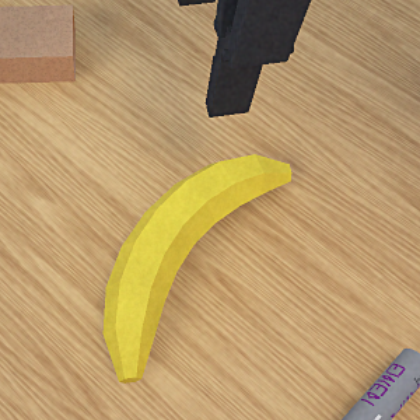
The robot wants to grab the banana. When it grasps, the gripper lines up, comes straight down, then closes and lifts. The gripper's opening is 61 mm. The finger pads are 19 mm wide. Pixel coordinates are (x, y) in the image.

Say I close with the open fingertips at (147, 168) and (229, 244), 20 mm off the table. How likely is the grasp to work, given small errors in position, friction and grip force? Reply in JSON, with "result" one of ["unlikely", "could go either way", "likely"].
{"result": "could go either way"}
